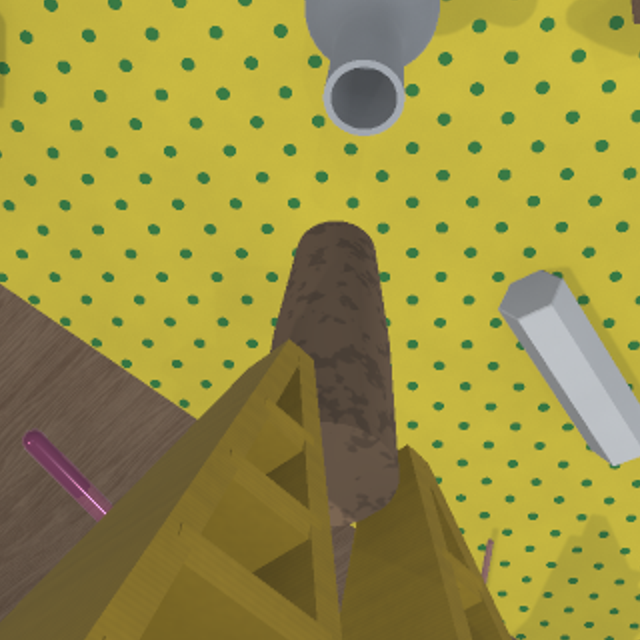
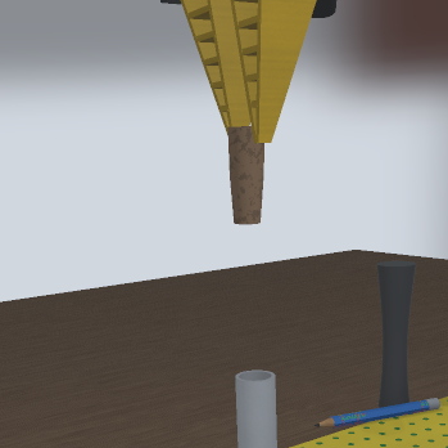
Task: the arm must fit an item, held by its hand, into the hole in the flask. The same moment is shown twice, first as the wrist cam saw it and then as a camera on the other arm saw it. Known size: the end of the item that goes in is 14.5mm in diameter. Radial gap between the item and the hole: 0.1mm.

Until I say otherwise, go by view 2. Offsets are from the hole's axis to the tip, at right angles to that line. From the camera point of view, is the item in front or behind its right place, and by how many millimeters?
Behind, 3 mm
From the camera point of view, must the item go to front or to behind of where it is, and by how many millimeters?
To front, 3 mm
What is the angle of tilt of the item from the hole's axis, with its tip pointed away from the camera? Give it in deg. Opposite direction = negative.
+2.2
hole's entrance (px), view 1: (363, 98)
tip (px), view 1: (336, 254)
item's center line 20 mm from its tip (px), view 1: (330, 346)
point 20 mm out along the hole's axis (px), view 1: (360, 135)
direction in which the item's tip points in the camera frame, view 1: [0.03, -0.49, 0.87]
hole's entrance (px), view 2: (255, 375)
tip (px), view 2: (247, 222)
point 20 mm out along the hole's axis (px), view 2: (253, 332)
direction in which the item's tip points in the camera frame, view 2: [0.02, 0.96, 0.29]
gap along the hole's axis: 68 mm
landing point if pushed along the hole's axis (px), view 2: (252, 374)
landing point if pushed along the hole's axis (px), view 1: (355, 87)
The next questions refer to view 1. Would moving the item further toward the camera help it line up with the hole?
No
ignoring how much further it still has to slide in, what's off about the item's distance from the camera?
it's too close
